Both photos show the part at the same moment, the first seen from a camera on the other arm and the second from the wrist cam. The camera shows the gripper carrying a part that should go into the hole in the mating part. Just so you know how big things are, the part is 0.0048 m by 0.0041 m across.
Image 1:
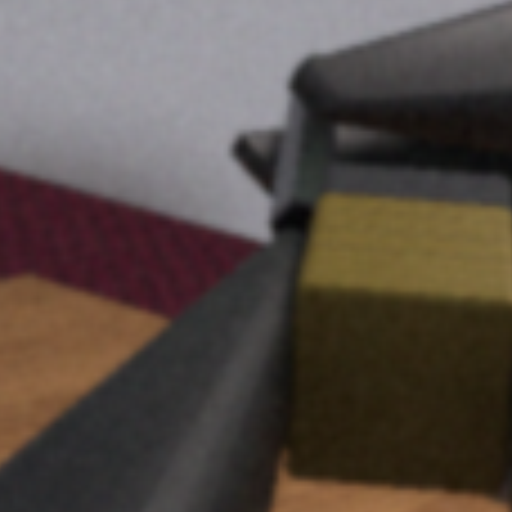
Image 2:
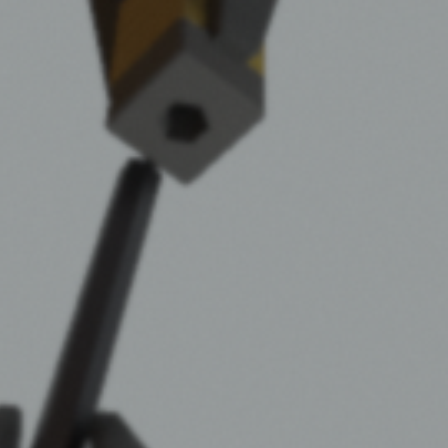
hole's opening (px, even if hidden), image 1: (412, 251)
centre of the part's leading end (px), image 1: (302, 232)
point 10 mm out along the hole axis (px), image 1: (415, 206)
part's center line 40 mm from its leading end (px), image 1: (310, 131)
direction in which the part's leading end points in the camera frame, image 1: [0.01, 0.15, -0.99]
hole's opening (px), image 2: (183, 122)
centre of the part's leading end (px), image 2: (141, 172)
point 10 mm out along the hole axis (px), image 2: (179, 183)
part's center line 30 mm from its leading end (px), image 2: (82, 368)
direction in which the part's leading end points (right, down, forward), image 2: [0.23, -0.65, 0.73]
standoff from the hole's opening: 0.3 mm
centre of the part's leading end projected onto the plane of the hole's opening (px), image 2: (141, 170)
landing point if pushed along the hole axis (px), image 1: (301, 233)

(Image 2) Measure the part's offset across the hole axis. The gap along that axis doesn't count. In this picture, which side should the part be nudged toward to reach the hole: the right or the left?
It should be nudged toward the right.

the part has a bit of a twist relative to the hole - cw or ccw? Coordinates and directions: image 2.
ccw

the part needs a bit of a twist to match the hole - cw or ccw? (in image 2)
cw

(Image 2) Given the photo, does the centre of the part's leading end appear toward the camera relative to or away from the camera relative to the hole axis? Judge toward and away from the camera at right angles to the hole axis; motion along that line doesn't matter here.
away

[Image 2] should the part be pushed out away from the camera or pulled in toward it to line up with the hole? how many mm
pulled in toward the camera, 6.4 mm

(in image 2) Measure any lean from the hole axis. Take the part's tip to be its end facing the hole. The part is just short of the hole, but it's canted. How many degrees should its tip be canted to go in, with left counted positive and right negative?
+7°

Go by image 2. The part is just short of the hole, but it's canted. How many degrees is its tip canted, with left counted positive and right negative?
-7°

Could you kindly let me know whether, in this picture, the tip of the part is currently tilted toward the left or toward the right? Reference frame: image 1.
The tip is tilted toward the right.

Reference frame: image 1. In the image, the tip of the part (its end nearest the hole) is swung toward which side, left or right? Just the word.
right
